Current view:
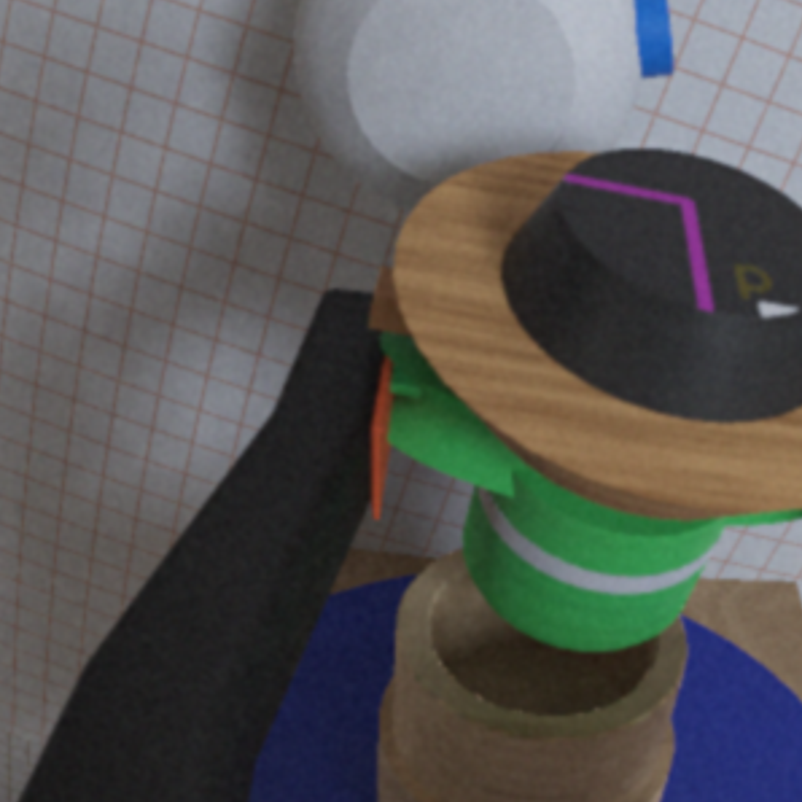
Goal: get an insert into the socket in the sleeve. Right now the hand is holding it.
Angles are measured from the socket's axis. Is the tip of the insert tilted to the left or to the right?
The tip is tilted to the left.

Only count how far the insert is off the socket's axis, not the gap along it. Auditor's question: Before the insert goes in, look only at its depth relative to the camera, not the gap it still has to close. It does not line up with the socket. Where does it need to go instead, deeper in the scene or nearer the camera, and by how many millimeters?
Nearer the camera, 1 mm

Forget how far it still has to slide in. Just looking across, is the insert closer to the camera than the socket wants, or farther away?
farther away

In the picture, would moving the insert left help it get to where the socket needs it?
Yes

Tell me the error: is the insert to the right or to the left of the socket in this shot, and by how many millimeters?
To the right, 3 millimeters

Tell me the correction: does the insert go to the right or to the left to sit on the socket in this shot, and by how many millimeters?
To the left, 3 millimeters

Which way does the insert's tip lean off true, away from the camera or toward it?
Away
